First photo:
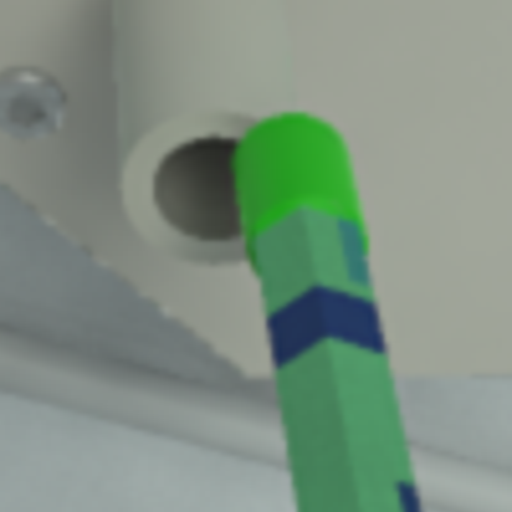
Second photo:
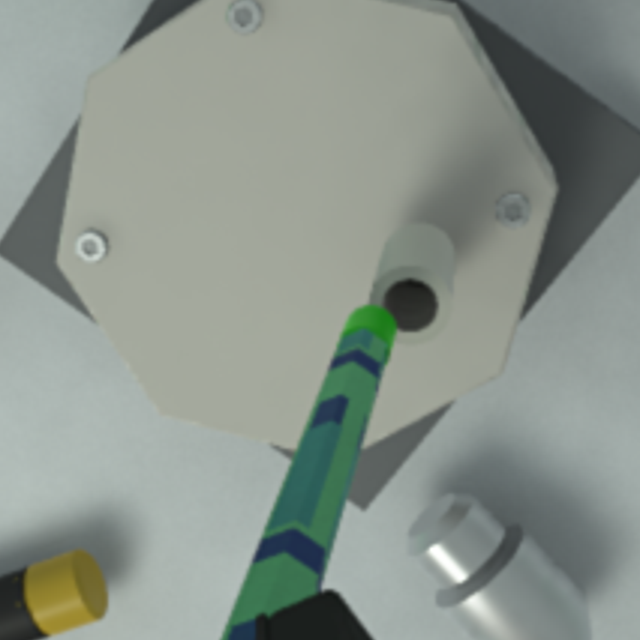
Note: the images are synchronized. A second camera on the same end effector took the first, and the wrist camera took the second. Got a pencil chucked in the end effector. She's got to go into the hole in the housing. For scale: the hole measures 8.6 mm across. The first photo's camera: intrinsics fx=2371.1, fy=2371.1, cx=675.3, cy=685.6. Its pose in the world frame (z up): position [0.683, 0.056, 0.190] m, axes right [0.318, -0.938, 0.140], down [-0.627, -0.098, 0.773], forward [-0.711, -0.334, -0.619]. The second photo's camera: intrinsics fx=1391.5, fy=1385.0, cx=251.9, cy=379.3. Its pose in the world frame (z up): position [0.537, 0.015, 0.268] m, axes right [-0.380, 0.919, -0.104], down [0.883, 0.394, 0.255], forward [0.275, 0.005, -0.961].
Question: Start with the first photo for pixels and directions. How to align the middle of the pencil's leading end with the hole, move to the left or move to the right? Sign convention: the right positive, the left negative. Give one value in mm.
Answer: -5.3
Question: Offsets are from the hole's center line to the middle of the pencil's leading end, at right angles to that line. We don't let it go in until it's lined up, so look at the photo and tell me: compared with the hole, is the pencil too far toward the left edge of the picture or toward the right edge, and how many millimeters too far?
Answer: Toward the right edge, 5.3 mm
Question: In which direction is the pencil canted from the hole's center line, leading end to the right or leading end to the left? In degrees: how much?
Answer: left, 2 degrees
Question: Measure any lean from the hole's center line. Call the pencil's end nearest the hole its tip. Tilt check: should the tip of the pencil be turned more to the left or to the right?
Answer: right
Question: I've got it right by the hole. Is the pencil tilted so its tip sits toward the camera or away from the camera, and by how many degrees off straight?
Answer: Tip away from the camera, 2°
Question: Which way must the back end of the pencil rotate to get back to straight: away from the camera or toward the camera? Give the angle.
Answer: Away from the camera, 2°
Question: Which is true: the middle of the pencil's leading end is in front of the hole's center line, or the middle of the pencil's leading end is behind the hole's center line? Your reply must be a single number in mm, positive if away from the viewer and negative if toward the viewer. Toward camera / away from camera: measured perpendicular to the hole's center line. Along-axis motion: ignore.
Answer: -3.7
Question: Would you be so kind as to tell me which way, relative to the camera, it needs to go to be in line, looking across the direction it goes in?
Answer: Away from the camera
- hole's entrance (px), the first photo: x=215, y=189
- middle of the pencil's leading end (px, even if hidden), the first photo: x=290, y=156
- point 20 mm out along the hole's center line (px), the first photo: x=232, y=370
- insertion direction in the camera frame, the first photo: [-0.18, -0.72, 0.67]
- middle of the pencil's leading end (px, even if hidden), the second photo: x=371, y=327
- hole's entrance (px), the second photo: x=410, y=305
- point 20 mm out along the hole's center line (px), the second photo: x=403, y=344
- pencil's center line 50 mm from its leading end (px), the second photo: x=327, y=456
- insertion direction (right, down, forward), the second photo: [0.15, -0.32, 0.93]
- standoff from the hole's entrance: 2.1 mm
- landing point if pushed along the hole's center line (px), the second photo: x=372, y=323
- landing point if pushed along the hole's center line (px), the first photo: x=288, y=138
